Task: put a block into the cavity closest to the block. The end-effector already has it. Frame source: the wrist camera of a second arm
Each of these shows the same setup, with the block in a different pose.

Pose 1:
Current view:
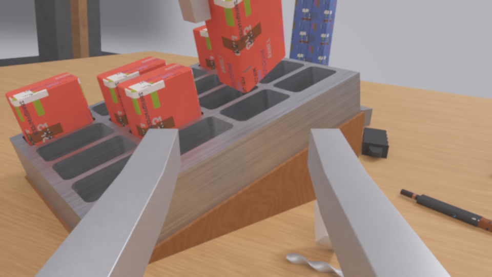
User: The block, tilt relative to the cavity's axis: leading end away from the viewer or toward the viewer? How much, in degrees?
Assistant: 21° away
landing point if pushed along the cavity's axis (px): [258, 103]
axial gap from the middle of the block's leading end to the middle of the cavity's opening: 27.1 mm

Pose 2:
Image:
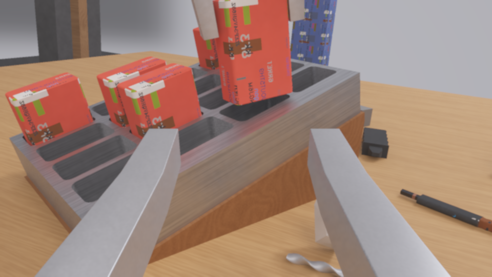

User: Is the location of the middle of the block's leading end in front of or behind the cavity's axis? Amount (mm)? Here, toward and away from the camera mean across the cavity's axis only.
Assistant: 2.8 mm behind

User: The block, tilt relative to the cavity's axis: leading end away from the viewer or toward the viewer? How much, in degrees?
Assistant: 8° toward
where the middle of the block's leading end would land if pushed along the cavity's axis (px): [258, 101]
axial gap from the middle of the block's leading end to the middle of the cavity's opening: 4.9 mm

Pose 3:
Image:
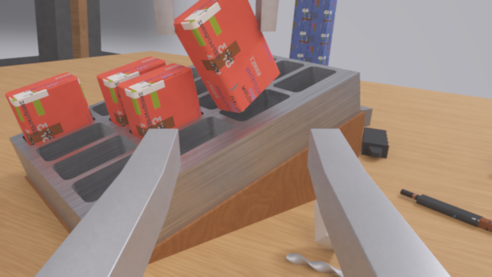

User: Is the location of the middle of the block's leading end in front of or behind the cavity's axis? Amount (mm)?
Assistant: 1.8 mm in front

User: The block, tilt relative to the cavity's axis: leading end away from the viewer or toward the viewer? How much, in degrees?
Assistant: 6° away
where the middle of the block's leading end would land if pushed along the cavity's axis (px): [251, 105]
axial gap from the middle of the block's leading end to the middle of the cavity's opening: 11.3 mm

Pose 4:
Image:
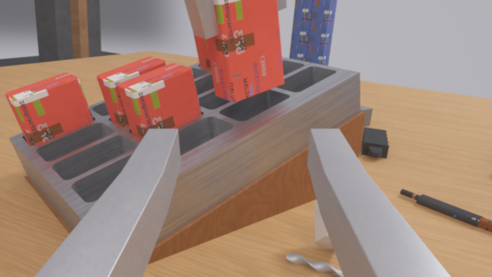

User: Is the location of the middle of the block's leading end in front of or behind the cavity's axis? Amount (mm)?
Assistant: 2.4 mm behind

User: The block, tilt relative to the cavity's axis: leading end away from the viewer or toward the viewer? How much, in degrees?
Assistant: 3° toward
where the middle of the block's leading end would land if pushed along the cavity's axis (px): [252, 103]
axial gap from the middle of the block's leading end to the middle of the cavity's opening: 10.6 mm

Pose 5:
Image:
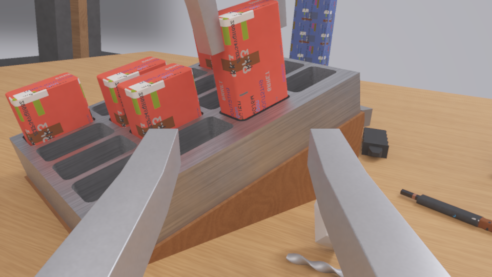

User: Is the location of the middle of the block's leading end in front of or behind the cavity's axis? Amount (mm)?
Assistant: 0.0 mm

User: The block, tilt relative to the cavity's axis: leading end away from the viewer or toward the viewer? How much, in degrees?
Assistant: 0°
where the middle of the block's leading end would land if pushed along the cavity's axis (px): [254, 104]
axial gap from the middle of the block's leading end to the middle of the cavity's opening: 0.2 mm

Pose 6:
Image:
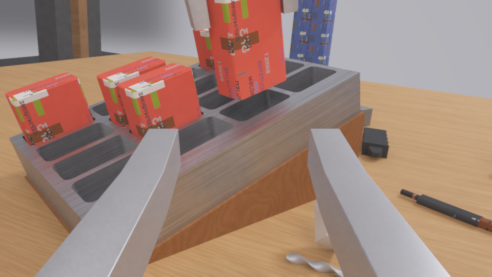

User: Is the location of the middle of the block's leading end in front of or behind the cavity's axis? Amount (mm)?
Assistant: 4.2 mm behind

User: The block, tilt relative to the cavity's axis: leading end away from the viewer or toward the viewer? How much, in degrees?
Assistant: 1° toward
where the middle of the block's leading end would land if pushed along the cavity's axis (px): [255, 101]
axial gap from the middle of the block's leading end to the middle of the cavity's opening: 11.6 mm

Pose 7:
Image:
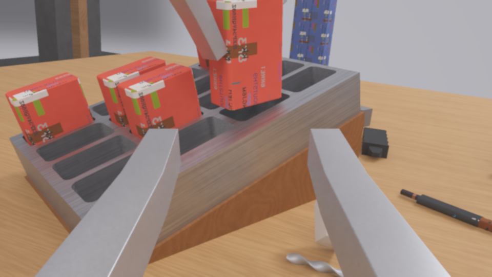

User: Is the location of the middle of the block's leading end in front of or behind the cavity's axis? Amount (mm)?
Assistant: 4.6 mm in front

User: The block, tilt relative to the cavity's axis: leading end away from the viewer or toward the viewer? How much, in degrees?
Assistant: 6° toward
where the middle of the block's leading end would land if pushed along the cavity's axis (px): [248, 107]
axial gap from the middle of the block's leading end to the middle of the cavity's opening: 6.2 mm

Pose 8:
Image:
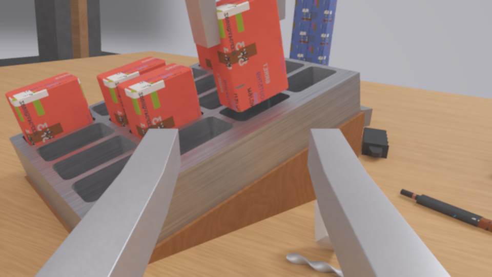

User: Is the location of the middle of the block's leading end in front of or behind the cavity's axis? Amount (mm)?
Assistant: 1.3 mm behind

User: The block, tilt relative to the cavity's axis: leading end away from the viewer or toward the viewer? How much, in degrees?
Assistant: 2° away
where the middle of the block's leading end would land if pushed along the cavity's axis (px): [255, 103]
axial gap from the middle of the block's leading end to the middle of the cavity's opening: 5.9 mm
